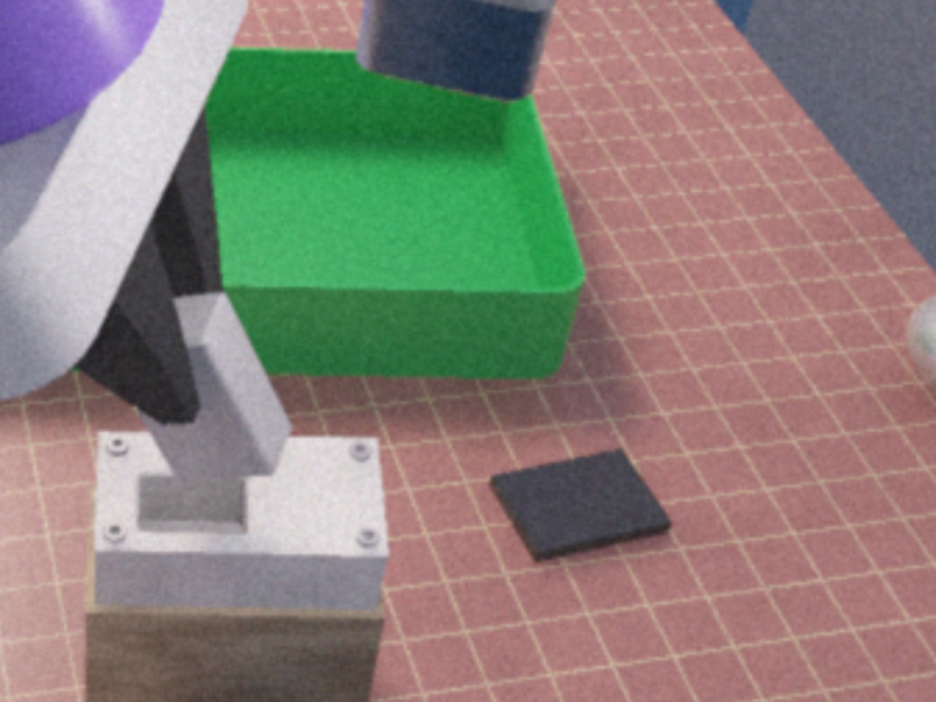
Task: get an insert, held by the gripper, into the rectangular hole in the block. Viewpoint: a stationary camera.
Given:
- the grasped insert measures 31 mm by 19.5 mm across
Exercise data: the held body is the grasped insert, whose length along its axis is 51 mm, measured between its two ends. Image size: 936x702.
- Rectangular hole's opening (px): [192, 503]
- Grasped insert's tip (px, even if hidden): [234, 455]
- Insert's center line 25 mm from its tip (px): [200, 391]
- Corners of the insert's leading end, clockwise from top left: [197, 435], [289, 429], [273, 475], [180, 481]
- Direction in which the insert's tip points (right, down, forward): [0.38, 0.70, 0.61]
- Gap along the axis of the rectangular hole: 19 mm
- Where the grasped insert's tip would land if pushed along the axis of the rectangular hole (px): [230, 495]
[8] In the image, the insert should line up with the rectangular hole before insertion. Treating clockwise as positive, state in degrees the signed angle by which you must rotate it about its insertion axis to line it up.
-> -16°
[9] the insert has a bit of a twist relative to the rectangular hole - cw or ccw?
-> cw
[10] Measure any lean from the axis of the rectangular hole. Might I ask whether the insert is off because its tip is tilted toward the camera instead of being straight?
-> Yes
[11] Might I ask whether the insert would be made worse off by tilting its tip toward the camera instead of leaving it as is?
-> Yes
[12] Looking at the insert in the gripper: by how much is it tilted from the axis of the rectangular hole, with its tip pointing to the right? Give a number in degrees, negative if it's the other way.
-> 26
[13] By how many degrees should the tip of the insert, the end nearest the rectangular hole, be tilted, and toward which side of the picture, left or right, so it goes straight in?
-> 26° to the left
